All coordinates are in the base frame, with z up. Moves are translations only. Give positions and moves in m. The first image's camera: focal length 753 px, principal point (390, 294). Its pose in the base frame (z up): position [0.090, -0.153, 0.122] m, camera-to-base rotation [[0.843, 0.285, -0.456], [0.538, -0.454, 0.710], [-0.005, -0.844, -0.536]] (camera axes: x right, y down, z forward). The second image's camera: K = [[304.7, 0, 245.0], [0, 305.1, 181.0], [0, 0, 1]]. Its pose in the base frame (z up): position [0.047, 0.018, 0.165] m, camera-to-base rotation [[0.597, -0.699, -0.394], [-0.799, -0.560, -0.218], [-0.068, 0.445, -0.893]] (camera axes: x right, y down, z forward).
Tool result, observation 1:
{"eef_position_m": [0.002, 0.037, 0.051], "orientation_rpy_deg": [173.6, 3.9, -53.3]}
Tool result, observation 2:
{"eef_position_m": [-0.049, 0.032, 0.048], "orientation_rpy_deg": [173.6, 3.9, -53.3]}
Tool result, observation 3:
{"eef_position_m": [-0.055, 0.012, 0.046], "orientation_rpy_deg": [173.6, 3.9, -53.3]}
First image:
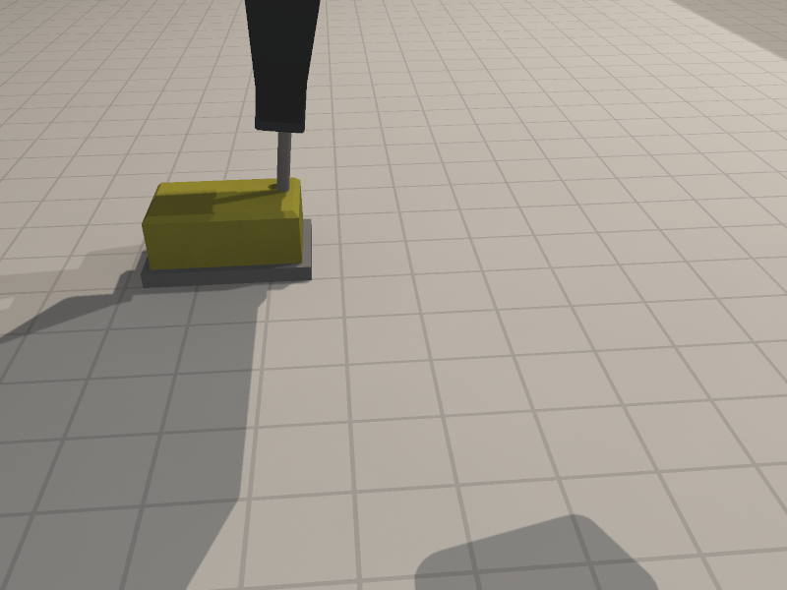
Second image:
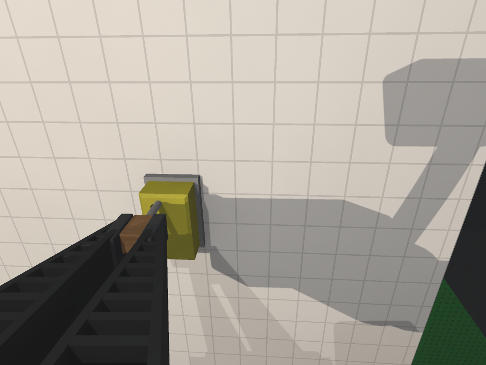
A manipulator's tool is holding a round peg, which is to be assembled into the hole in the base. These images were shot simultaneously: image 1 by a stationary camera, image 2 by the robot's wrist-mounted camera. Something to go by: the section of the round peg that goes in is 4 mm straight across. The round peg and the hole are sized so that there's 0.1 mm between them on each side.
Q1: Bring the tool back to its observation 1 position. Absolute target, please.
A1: [0.002, 0.037, 0.051]
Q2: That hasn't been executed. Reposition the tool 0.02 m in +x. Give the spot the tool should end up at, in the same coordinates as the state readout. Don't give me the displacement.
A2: [-0.035, 0.012, 0.046]
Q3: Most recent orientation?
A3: [173.6, 3.9, -53.3]
